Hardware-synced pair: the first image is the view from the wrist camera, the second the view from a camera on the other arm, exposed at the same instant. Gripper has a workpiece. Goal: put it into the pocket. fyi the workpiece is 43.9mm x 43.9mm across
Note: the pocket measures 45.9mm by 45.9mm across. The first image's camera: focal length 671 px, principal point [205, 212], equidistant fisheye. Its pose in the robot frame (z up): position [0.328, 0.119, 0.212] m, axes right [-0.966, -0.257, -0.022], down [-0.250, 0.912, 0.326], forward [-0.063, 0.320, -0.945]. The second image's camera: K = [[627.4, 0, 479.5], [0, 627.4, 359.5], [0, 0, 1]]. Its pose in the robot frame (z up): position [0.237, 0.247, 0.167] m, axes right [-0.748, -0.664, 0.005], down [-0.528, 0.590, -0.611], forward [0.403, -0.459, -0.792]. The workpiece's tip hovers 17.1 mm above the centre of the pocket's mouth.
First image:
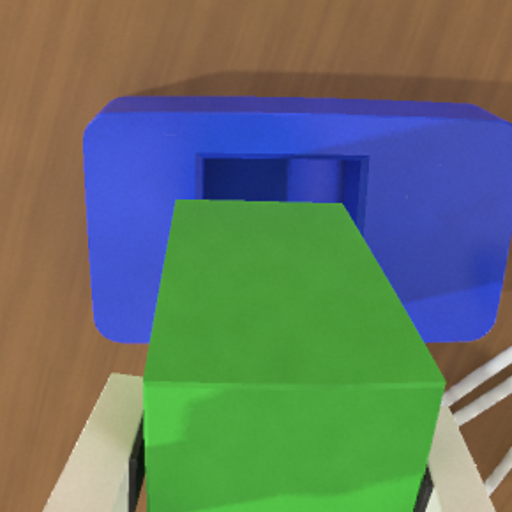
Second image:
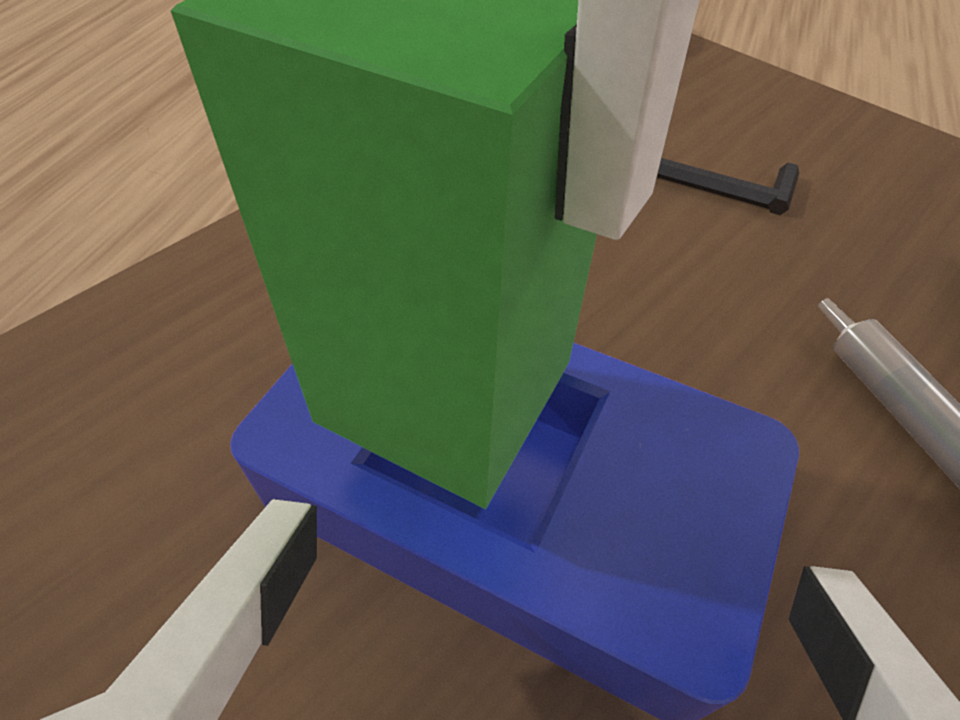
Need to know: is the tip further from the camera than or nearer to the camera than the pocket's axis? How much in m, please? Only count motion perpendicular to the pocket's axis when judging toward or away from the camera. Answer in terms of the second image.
Nearer, 0.0011 m

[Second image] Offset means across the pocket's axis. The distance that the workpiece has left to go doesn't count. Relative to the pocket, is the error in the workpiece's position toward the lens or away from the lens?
Toward the lens

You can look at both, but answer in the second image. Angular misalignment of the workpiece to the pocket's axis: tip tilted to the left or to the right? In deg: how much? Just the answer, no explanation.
Left, 1.0°

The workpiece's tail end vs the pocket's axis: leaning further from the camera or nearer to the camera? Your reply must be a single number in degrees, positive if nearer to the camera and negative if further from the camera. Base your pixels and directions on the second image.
-0.6

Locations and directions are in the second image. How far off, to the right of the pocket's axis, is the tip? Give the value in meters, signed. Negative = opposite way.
-0.0096

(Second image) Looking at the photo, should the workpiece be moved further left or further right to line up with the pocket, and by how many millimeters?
Further right, 9.6 mm
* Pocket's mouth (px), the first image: [280, 236]
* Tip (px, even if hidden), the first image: [255, 277]
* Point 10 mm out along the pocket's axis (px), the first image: [283, 249]
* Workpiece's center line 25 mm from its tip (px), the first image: [261, 319]
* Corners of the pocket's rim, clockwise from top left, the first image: [202, 159], [362, 162], [350, 305], [202, 305]
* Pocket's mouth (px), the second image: [486, 425]
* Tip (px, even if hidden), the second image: [446, 392]
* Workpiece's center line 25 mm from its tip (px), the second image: [443, 321]
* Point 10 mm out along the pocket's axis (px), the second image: [486, 404]
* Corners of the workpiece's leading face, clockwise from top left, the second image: [416, 302], [565, 364], [484, 506], [316, 422]
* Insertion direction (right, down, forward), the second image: [-0.01, 0.61, 0.79]
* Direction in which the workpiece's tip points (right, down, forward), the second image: [-0.02, 0.62, 0.79]
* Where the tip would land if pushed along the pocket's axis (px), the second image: [448, 430]
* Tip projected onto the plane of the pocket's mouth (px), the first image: [253, 253]

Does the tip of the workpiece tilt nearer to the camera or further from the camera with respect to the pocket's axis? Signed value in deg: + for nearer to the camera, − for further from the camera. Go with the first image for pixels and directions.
-0.9
